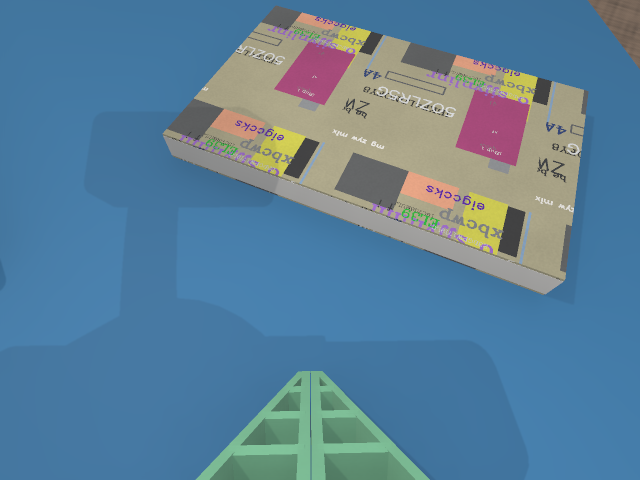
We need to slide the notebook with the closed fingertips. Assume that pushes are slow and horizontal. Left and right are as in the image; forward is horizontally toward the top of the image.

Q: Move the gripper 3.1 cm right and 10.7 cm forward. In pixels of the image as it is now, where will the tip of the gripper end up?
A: (388, 107)

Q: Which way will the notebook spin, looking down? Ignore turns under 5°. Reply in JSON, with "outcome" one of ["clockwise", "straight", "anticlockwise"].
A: {"outcome": "straight"}

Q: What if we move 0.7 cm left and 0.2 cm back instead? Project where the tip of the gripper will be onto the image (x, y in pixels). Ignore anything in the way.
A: (284, 389)
